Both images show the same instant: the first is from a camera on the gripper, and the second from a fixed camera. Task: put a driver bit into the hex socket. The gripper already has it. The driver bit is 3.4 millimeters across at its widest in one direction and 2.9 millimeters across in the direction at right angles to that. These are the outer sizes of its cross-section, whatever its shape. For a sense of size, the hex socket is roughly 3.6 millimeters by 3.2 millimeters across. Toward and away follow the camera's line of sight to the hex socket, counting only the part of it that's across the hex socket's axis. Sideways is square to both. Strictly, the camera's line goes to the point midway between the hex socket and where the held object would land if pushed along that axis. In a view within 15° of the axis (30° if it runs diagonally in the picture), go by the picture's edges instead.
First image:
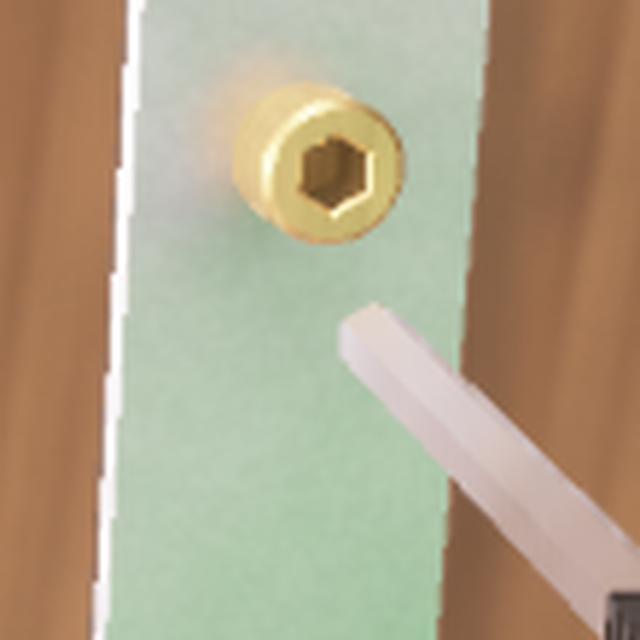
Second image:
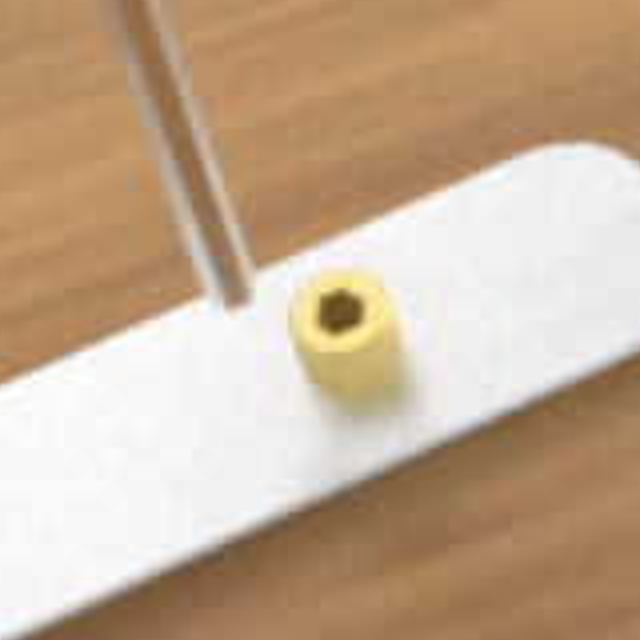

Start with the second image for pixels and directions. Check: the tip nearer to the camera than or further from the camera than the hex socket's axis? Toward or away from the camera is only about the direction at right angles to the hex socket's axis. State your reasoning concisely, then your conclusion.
The second image: tip at [233, 293], hex socket at [339, 311]
The first image: tip at [371, 336], hex socket at [335, 174]
Let g be the gap along the axis, d the offset away from the second image's camera, and s the offset to the right in the second image
s ≈ -6.2 mm
In the second image it looks 3.1 mm out along the axis: 0.52 g + 0.85 d + 0.02 s = 3.1
In the first image it looks 5.4 mm out along the axis: 0.37 g - 0.86 d - 0.36 s = 5.4
Solving: g = 7.2 mm, d = -0.6 mm
So: Nearer

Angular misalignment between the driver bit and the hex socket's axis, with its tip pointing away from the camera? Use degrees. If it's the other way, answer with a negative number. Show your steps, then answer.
If it were straight, the driver bit would be seen about 32° from end-on
It's seen about 38° from end-on
Its back end leans 38 - 32 = 6° further from the camera, so its tip points nearer to the camera
So: -6

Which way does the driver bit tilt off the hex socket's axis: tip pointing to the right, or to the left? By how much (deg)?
1° right
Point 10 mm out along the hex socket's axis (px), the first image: [406, 216]
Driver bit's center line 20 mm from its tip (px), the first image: [484, 452]
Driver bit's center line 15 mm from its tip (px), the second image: [183, 154]
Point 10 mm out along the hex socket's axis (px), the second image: [316, 232]
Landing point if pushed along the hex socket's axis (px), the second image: [250, 348]
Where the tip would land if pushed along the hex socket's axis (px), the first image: [322, 302]
